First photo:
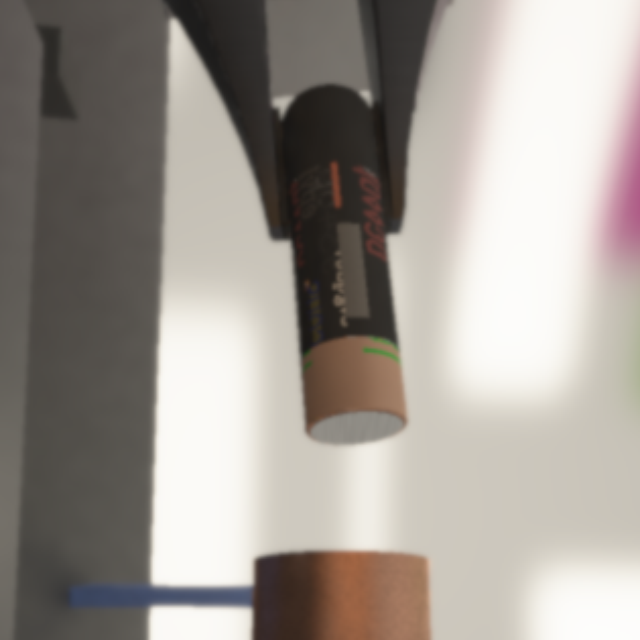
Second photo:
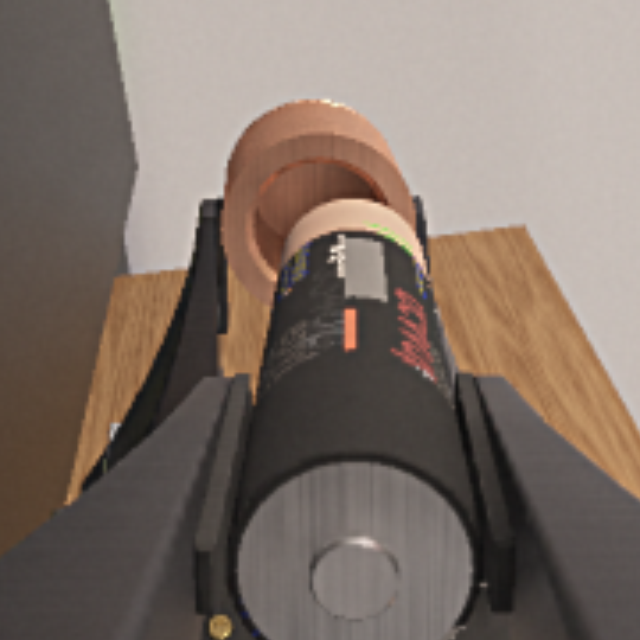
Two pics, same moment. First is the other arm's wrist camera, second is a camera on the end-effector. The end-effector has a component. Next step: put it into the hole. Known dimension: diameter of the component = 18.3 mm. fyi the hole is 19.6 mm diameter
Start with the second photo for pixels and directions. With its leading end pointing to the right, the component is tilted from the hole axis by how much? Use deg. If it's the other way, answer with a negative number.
+4
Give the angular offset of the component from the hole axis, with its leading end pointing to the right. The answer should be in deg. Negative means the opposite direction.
+4
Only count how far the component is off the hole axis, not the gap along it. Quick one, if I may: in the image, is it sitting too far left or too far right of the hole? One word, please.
right
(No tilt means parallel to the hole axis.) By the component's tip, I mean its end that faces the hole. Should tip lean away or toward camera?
toward
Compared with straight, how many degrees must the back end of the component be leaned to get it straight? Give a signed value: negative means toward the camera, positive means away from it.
+3°
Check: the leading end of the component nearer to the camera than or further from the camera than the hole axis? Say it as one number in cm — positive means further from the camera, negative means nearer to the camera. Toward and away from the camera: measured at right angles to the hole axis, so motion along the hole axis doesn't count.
-0.2
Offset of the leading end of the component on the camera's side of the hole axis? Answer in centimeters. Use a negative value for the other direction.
+0.2
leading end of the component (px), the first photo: (356, 429)
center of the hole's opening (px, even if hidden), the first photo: (341, 561)
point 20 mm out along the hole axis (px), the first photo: (341, 444)
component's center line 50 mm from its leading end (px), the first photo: (333, 186)
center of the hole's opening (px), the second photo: (319, 227)
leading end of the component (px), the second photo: (352, 267)
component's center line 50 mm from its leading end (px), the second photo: (353, 463)
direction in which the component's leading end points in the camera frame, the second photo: [-0.01, -0.22, 0.98]
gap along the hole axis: 2.4 cm
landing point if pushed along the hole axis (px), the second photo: (338, 210)
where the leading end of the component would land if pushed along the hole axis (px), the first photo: (357, 563)
